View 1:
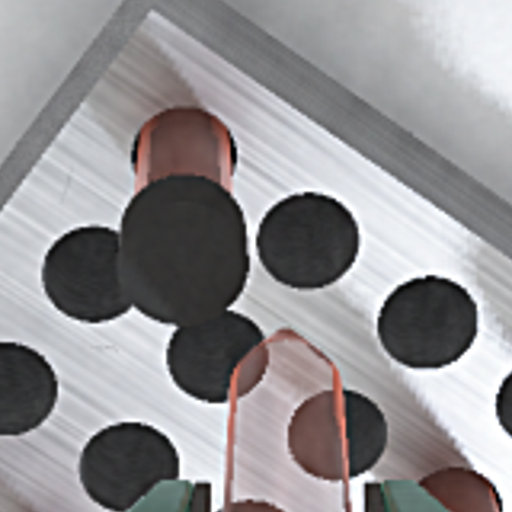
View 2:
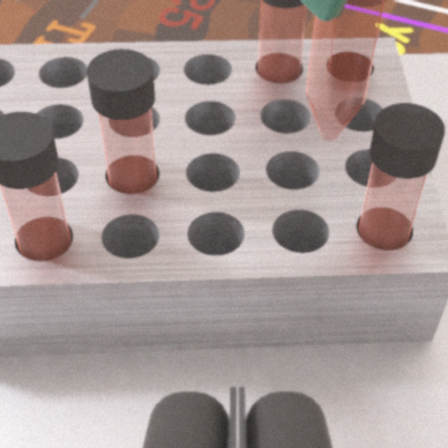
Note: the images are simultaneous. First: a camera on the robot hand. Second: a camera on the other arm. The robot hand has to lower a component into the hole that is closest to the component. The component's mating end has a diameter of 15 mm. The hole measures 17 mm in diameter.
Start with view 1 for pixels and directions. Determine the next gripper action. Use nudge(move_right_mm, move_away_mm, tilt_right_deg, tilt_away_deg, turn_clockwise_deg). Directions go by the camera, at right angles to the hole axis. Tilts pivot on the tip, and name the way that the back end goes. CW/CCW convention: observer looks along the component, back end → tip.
nudge(5.6, 1.5, 3, -1, 0)
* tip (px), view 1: [285, 339]
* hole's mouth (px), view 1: [308, 241]
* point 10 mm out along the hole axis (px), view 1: [312, 267]
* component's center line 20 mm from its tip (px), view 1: [286, 418]
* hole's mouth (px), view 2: [300, 230]
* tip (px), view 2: [329, 136]
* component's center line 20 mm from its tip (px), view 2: [339, 72]
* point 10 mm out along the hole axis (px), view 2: [303, 208]
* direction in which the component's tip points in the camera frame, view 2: [-0.04, 0.65, 0.76]
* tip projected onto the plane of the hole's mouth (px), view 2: [316, 222]
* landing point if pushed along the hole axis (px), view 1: [272, 238]
